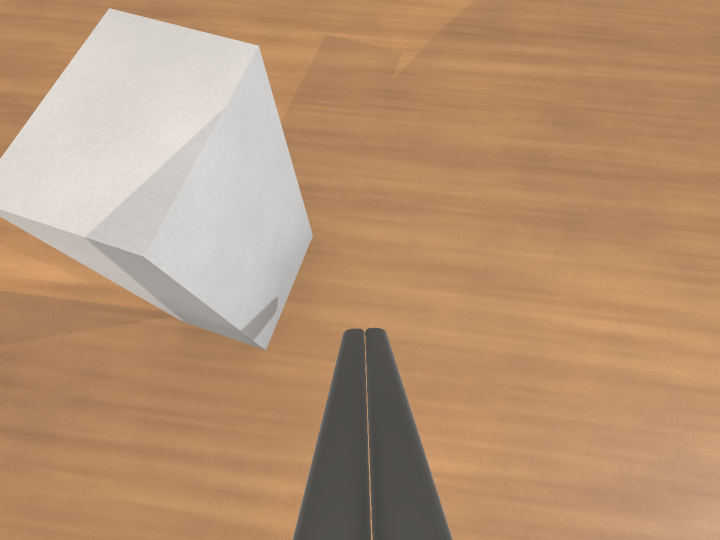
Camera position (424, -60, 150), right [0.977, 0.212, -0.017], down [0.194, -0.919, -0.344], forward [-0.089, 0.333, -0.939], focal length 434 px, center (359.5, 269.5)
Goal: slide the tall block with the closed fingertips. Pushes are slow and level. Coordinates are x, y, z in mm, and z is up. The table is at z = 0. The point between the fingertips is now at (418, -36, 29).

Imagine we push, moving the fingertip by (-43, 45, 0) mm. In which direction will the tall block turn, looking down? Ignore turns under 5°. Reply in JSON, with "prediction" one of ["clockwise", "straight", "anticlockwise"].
{"prediction": "anticlockwise"}

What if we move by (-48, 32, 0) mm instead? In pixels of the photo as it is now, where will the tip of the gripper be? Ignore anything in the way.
(236, 207)

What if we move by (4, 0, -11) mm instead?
(377, 347)

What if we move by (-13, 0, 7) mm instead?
(317, 321)
